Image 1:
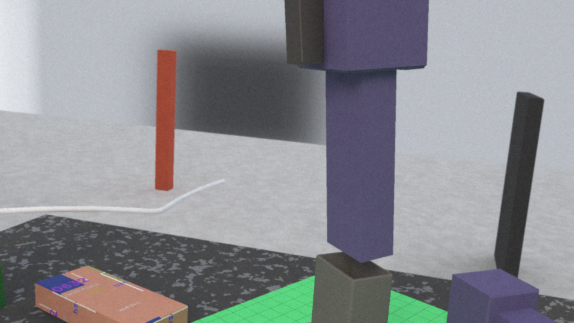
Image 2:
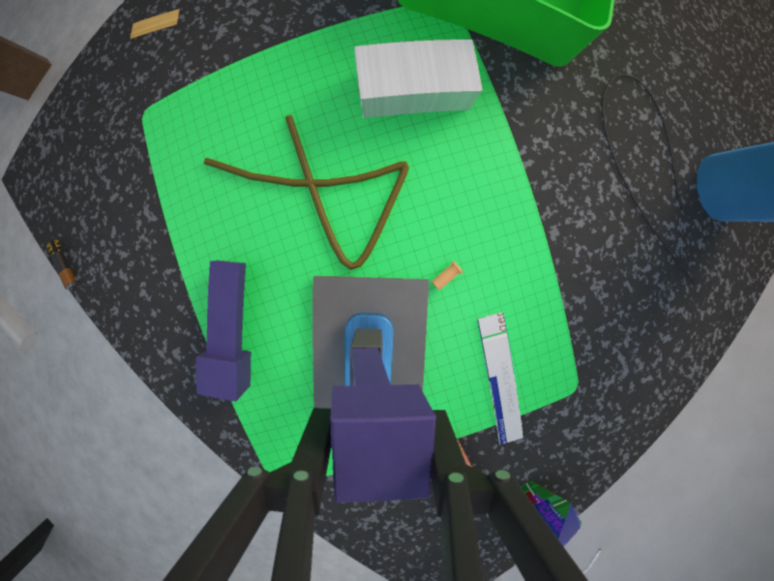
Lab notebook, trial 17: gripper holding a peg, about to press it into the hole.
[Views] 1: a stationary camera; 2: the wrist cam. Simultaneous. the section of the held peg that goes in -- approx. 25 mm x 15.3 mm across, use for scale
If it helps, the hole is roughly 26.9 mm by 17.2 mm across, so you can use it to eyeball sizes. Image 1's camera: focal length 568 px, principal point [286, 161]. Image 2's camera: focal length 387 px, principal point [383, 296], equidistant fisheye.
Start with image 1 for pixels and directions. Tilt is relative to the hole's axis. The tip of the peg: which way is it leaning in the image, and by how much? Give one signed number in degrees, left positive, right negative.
-5°
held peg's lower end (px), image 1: [359, 248]
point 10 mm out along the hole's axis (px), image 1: [355, 241]
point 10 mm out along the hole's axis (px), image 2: [365, 374]

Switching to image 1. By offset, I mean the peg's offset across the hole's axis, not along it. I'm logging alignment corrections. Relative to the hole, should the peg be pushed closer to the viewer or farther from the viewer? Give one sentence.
It should be pushed farther from the viewer.
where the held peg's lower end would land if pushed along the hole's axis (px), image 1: [357, 266]
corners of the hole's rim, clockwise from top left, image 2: [352, 347], [380, 348], [379, 389], [351, 388]
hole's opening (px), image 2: [365, 368]

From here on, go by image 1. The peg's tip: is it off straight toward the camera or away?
Away, by 3°.
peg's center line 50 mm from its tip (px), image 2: [371, 401]
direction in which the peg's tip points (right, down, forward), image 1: [0.03, 0.97, 0.24]
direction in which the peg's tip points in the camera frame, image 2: [-0.10, -0.14, 0.98]

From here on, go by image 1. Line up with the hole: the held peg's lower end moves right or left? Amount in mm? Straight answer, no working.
left, 1.8 mm

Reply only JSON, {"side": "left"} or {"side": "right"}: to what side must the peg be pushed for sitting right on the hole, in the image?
{"side": "left"}
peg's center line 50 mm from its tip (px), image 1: [359, 128]
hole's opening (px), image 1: [353, 264]
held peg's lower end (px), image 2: [365, 368]
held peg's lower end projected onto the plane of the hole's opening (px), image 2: [365, 364]

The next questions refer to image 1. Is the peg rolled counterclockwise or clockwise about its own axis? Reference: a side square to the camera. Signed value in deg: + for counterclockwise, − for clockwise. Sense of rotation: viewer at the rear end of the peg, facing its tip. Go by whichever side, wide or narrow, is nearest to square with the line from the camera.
35
